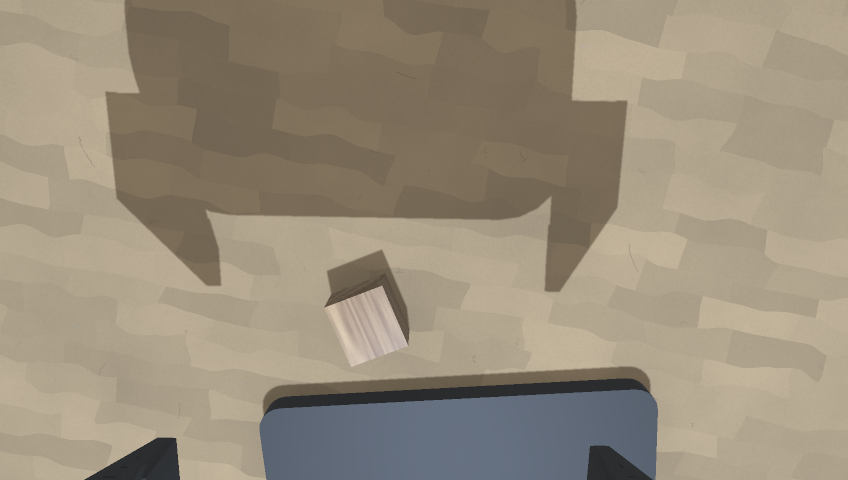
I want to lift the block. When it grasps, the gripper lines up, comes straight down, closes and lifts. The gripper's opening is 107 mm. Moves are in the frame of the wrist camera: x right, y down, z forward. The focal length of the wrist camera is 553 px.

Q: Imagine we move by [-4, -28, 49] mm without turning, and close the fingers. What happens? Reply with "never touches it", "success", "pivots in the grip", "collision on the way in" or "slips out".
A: success
